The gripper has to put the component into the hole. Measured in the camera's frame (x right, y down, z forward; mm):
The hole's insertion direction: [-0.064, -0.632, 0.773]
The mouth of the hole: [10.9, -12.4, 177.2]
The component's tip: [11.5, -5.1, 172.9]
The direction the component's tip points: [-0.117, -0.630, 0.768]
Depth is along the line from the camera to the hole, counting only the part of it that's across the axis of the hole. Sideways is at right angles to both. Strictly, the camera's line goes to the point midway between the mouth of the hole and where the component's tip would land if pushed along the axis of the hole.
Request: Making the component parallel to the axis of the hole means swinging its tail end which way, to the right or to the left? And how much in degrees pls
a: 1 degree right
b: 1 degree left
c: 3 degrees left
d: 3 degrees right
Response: c
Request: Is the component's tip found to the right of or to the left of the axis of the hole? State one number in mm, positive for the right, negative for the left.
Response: -0.5
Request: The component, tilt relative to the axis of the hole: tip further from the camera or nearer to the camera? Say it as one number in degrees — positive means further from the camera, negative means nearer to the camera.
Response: -1
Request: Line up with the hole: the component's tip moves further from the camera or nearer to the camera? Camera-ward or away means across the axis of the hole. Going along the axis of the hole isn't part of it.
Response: nearer
